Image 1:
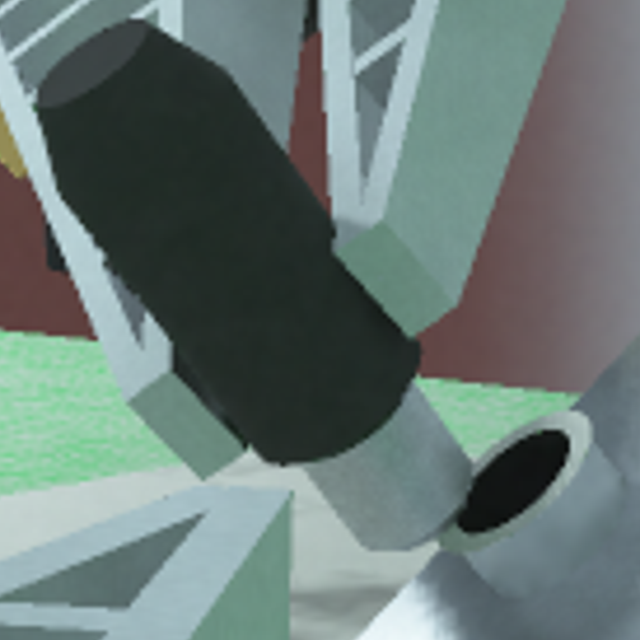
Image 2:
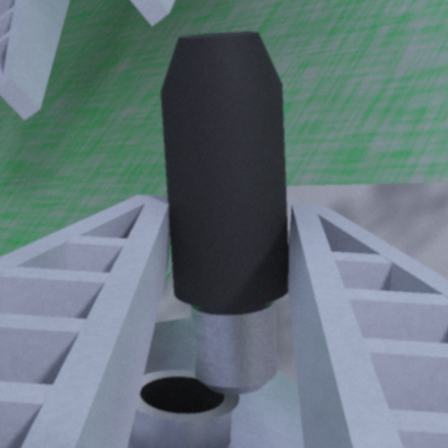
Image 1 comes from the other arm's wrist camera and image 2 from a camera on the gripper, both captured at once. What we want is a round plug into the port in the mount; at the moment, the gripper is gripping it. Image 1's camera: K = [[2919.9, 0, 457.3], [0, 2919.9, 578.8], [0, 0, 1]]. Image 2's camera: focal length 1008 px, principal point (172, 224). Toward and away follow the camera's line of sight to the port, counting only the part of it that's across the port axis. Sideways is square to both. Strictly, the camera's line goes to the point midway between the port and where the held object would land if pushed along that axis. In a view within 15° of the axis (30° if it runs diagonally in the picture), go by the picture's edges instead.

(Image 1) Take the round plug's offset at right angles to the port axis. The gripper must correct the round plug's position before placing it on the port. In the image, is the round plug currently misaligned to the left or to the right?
To the left

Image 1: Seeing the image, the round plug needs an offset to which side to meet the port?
The right

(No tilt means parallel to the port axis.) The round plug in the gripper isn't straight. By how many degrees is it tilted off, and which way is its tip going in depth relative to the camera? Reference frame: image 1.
4°, tip away from the camera

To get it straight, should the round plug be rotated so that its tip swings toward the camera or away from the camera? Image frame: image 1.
Toward the camera
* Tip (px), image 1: (425, 516)
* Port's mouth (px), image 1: (512, 481)
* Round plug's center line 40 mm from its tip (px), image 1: (159, 155)
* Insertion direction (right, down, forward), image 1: [0.61, 0.67, 0.43]
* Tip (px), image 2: (236, 383)
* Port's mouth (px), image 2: (182, 394)
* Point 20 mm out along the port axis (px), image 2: (188, 262)
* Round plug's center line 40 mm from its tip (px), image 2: (222, 104)
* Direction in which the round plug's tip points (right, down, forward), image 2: [0.06, 0.97, 0.23]
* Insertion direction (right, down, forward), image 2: [-0.04, 0.96, 0.28]
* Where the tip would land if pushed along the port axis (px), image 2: (235, 396)
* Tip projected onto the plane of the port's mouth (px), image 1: (441, 533)
